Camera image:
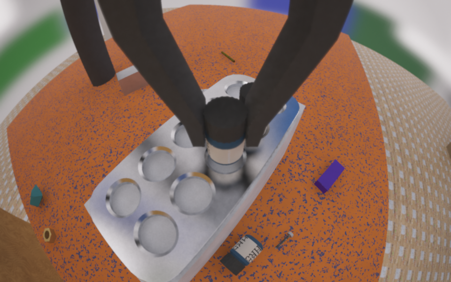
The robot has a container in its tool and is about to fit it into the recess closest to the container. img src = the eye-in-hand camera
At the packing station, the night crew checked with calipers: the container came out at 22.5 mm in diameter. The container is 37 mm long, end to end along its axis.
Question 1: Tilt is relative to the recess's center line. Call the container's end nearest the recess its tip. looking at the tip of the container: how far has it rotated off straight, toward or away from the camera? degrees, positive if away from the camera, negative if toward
+3°
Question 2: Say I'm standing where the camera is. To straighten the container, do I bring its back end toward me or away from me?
Away
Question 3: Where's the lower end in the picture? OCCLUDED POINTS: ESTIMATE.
(225, 151)
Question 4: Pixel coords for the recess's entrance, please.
(225, 155)
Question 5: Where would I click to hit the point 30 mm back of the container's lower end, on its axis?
(225, 120)
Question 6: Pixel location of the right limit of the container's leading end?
(239, 151)
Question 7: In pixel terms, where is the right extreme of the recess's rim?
(243, 155)
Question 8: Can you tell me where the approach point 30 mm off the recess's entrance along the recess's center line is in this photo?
(225, 123)
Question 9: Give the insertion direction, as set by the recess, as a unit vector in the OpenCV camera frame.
[0.00, 0.60, 0.80]
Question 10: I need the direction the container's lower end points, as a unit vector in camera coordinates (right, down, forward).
[0.00, 0.56, 0.83]
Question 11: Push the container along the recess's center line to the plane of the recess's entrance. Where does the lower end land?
(225, 152)
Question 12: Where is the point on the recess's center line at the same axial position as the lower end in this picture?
(225, 153)
